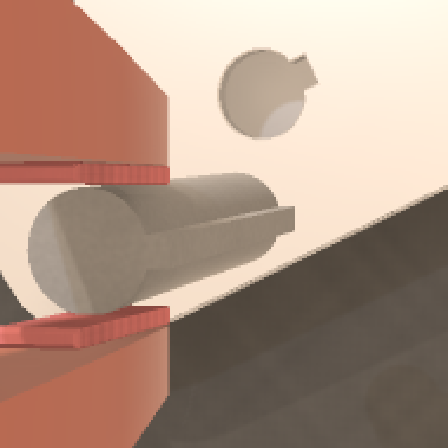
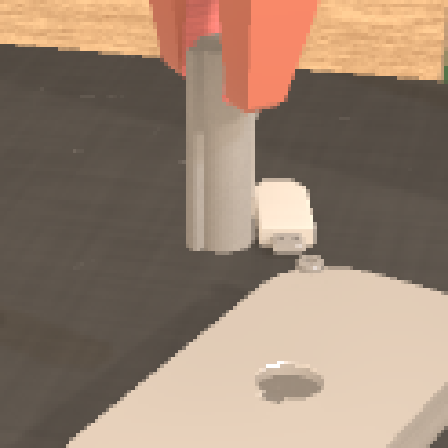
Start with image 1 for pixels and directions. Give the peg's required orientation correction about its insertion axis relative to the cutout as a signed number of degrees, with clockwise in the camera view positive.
-25.4°

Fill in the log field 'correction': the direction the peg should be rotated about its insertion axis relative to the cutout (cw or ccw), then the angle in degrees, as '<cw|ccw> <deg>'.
ccw 25.4

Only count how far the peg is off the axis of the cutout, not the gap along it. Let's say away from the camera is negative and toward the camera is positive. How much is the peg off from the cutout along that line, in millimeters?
+6 mm

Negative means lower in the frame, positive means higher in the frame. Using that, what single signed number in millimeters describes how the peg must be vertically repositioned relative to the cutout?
+18 mm

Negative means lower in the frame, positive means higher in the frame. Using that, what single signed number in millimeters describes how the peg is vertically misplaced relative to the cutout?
-18 mm

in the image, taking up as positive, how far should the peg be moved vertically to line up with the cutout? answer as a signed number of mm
+18 mm
